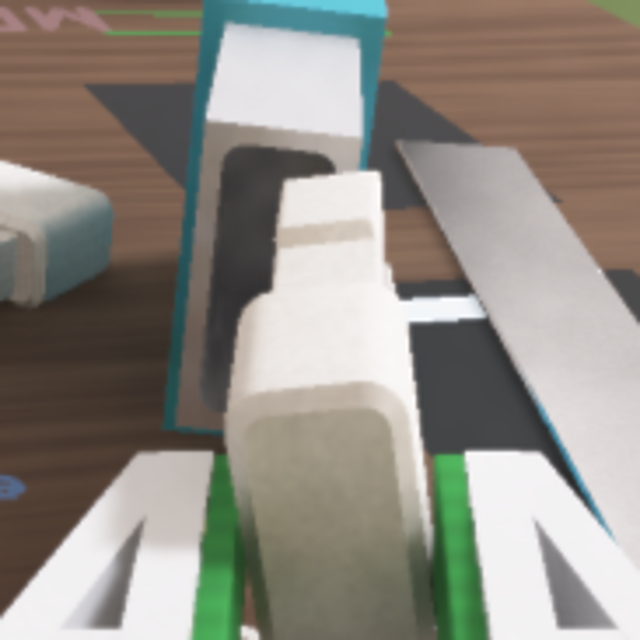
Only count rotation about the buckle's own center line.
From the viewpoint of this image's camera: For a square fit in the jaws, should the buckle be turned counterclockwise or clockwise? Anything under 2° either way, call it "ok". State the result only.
Clockwise

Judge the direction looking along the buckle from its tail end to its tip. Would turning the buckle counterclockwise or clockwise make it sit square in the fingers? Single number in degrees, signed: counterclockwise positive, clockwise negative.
-7

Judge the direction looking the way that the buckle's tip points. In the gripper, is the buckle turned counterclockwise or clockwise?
Counterclockwise

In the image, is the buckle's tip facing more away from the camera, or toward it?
Away

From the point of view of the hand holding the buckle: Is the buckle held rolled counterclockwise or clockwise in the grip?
Counterclockwise
